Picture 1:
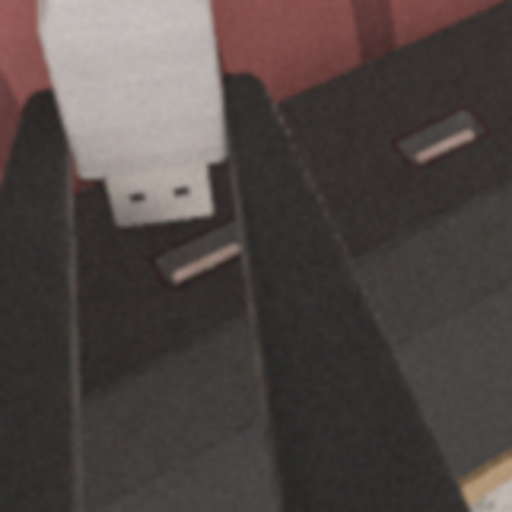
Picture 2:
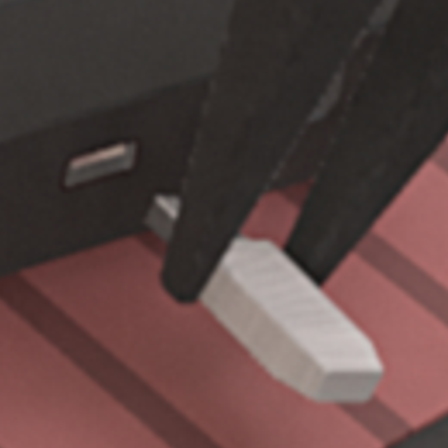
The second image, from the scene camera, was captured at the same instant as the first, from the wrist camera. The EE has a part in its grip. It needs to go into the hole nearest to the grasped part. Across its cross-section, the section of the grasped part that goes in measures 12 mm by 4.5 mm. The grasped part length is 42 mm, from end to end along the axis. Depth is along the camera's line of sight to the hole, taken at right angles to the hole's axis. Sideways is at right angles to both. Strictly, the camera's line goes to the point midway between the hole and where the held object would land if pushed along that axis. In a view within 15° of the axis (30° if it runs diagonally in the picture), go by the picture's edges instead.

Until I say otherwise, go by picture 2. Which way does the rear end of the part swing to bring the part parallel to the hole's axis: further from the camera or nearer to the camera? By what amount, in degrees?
Nearer, 2°
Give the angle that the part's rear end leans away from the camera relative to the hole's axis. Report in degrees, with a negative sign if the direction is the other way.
+2
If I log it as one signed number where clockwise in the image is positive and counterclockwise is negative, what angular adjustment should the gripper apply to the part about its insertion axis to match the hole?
-24°
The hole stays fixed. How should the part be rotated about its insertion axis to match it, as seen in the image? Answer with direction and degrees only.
counterclockwise 24 degrees
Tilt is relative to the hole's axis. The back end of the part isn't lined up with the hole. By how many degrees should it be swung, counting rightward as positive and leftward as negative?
-2°
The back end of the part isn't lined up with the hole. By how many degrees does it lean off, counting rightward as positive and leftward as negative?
+2°
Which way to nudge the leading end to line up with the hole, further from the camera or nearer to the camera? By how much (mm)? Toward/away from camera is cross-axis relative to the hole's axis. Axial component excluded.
Nearer, 3.0 mm
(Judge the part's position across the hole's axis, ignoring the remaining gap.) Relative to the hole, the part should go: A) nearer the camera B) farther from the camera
A
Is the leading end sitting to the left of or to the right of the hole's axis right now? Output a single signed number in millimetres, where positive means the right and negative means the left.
+4.1
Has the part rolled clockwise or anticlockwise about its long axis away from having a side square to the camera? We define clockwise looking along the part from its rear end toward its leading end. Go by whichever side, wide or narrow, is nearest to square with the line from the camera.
Anticlockwise
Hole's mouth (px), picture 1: (204, 253)
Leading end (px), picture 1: (163, 206)
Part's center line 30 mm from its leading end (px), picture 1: (131, 42)
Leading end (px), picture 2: (176, 210)
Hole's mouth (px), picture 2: (100, 164)
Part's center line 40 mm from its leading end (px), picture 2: (338, 375)
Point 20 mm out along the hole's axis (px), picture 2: (170, 244)
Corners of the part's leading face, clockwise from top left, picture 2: (156, 196), (209, 199), (195, 223), (143, 221)
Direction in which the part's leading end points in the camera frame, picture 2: [-0.56, -0.49, 0.67]
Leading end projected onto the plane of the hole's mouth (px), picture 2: (127, 155)
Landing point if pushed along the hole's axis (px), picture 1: (170, 270)
